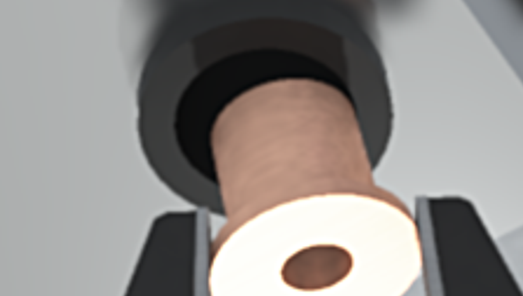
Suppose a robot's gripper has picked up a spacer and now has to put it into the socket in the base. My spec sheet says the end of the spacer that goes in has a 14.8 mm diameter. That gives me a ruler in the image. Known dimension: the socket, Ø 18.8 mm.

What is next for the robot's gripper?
Tilt the spacer's tail end 6.1 degrees left and 9.3 degrees to the near side, pivoting on its leading end. Move the spacer 1.8 mm left. Then push it straight in.
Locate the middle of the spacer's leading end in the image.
(283, 131)
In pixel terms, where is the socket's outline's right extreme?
(356, 114)
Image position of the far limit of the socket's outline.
(272, 193)
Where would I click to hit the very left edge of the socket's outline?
(174, 131)
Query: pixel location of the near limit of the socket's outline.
(257, 49)
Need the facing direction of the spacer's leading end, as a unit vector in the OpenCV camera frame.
[-0.13, -0.57, 0.81]
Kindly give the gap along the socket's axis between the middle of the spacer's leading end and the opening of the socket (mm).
1.6
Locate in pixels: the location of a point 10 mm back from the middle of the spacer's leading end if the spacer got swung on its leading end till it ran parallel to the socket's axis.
(290, 199)
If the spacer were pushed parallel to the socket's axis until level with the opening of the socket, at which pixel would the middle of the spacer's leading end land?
(282, 121)
